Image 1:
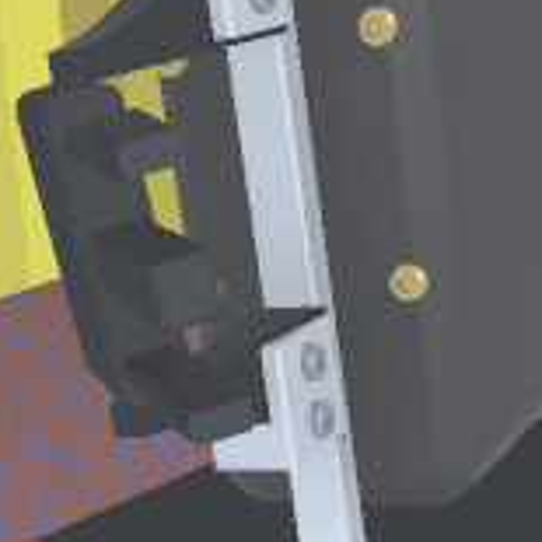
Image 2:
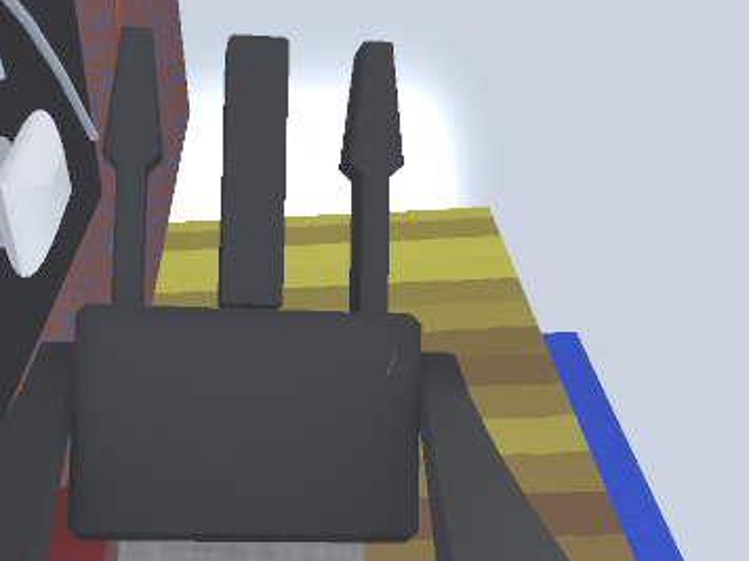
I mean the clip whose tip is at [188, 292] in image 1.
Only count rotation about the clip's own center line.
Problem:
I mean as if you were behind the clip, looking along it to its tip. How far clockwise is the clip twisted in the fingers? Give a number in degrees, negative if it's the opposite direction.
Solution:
5

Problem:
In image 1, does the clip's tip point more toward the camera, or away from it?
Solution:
toward

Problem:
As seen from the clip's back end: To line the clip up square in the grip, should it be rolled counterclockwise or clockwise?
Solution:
counterclockwise

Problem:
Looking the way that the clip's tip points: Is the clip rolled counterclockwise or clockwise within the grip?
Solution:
clockwise
